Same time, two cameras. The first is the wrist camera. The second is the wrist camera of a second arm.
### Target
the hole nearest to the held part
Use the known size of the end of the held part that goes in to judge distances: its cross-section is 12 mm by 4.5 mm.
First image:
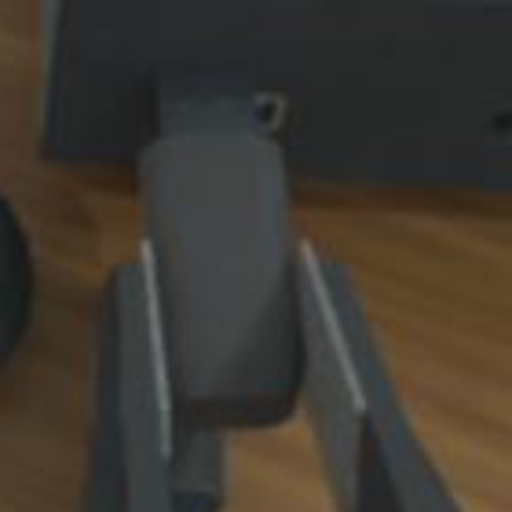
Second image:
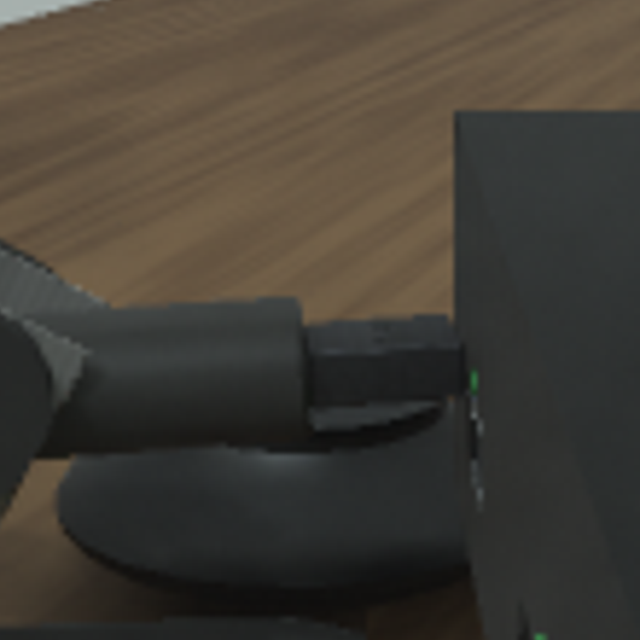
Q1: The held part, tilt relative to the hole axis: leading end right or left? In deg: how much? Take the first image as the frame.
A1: Left, 1°

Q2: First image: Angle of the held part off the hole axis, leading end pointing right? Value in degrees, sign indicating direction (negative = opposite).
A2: -1

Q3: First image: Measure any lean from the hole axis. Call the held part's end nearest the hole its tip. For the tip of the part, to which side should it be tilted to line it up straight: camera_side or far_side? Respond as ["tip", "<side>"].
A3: ["tip", "far_side"]

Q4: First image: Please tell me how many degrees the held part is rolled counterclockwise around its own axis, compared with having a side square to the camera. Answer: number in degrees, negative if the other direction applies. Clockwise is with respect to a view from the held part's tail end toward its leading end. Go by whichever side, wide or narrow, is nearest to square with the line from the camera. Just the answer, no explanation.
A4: -8

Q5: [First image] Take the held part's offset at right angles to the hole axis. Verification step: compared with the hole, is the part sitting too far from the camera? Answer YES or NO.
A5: NO

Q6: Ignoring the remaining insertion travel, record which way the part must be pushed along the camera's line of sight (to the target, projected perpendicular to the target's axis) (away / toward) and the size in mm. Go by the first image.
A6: Away, 7 mm
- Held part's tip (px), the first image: x=201, y=81
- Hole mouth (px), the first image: x=228, y=110
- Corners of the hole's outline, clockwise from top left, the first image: x=184, y=94, x=279, y=100, x=271, y=126, x=178, y=119
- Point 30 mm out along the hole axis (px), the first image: x=244, y=298
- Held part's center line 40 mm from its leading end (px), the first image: x=229, y=355
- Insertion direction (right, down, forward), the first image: [0.00, -0.79, 0.61]
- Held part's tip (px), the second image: x=457, y=354
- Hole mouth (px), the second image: x=475, y=445
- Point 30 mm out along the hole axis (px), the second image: x=84, y=454
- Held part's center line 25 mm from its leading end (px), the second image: x=137, y=377
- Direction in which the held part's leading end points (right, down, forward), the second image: [0.98, -0.09, 0.18]
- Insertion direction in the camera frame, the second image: [0.98, -0.03, 0.17]
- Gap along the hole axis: 1 mm
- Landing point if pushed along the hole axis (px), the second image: x=471, y=354
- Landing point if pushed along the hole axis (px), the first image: x=201, y=75
